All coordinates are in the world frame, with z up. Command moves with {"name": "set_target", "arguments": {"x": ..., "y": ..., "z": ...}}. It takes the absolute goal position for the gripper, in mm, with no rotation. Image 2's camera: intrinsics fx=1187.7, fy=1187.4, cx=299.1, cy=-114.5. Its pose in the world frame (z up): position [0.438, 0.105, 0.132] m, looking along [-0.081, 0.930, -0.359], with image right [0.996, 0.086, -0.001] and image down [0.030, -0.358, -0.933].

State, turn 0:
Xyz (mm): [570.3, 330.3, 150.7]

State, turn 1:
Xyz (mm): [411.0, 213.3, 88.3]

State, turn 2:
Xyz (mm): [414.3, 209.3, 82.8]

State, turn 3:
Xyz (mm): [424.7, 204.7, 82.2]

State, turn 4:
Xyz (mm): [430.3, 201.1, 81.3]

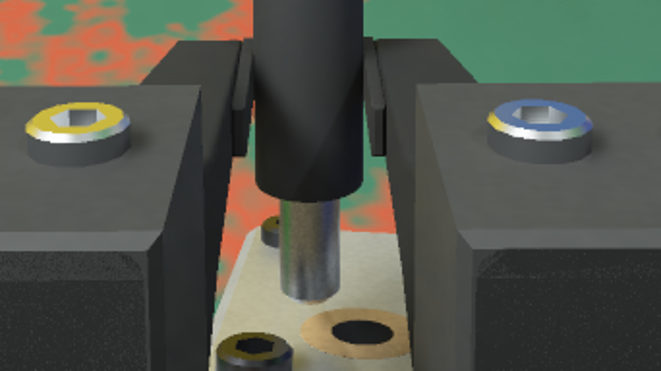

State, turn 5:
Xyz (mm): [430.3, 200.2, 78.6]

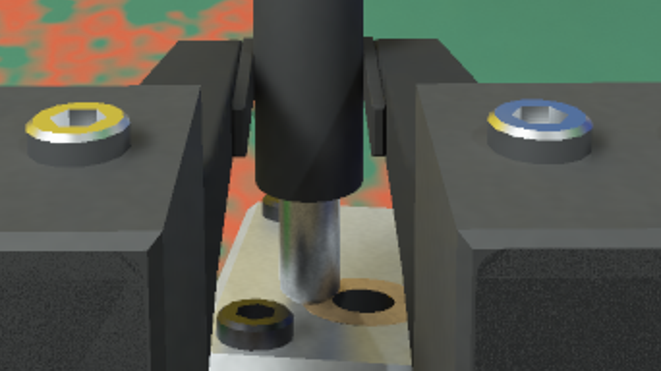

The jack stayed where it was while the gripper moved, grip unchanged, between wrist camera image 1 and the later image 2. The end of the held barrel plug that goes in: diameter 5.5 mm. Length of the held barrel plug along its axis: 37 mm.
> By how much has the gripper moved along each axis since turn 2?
[16.0, -9.1, -4.2]
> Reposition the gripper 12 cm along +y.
{"name": "set_target", "arguments": {"x": 430.3, "y": 320.2, "z": 78.6}}
